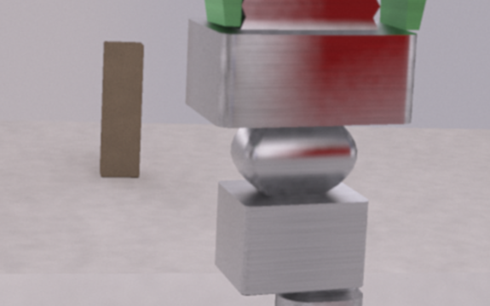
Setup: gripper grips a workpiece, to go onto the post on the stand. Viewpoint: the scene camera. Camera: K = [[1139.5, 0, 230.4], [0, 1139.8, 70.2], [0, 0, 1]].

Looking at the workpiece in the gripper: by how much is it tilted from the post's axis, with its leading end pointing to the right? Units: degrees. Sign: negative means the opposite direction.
0

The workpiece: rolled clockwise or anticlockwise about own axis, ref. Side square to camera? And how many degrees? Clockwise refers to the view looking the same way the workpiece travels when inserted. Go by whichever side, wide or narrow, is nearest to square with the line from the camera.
Anticlockwise, 21 degrees

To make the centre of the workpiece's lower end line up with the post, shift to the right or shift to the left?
Right

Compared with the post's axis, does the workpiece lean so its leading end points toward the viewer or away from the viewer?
Away

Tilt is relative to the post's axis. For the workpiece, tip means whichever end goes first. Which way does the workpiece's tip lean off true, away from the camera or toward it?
Away

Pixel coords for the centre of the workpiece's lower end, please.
(287, 275)

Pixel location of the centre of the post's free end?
(319, 285)

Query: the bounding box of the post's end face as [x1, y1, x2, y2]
[284, 278, 355, 292]

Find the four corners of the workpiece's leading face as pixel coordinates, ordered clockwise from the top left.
(213, 263), (328, 256), (365, 287), (241, 296)

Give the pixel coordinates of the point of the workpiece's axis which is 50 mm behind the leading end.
(296, 93)

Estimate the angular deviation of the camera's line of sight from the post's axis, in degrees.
73 degrees

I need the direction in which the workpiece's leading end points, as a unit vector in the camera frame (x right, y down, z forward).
[-0.04, 0.99, 0.16]

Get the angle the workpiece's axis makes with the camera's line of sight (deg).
71 degrees

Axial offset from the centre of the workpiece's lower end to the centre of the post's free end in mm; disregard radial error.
2.3 mm

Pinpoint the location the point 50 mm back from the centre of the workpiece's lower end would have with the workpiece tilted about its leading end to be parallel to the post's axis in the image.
(296, 92)

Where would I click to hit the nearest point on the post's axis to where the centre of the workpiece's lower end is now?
(320, 277)

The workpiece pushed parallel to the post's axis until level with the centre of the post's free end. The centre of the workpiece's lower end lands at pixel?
(287, 283)
